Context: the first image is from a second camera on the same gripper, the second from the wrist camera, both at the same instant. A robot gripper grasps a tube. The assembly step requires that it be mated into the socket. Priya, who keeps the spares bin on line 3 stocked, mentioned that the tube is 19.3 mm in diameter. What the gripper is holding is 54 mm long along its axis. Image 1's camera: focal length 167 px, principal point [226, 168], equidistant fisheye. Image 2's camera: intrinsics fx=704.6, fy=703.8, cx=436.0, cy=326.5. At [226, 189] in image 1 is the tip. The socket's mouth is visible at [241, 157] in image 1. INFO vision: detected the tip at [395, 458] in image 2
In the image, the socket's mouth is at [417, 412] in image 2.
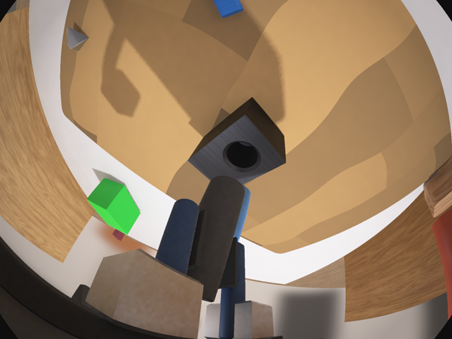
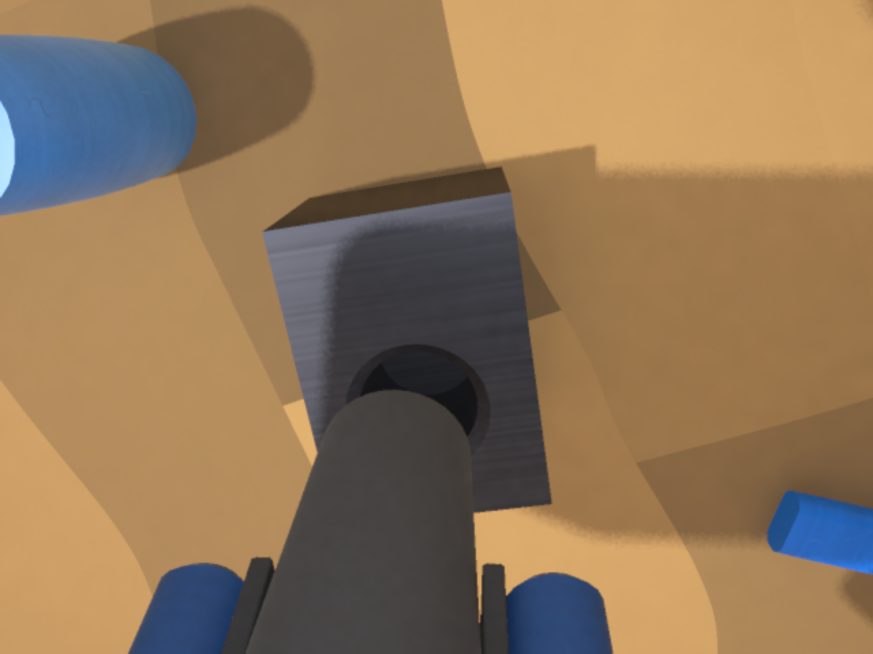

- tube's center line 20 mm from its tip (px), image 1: [215, 221]
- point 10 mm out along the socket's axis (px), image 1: [238, 168]
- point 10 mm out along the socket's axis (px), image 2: [412, 441]
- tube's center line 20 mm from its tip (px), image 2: [381, 558]
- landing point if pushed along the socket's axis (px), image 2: [410, 384]
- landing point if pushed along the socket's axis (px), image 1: [235, 161]

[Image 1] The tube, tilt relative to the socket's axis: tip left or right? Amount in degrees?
1° right

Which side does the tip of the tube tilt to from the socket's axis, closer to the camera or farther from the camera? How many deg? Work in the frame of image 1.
1° farther

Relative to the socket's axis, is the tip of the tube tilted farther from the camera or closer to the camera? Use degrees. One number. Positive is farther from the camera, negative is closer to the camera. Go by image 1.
+1

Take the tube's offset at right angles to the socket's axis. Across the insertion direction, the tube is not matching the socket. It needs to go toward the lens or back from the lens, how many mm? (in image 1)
Toward the lens, 4 mm.

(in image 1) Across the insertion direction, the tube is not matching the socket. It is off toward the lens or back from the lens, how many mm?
Back from the lens, 4 mm.

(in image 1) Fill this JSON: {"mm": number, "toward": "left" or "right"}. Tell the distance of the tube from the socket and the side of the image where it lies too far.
{"mm": 3, "toward": "left"}

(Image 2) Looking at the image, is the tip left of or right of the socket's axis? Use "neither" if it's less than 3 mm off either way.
neither
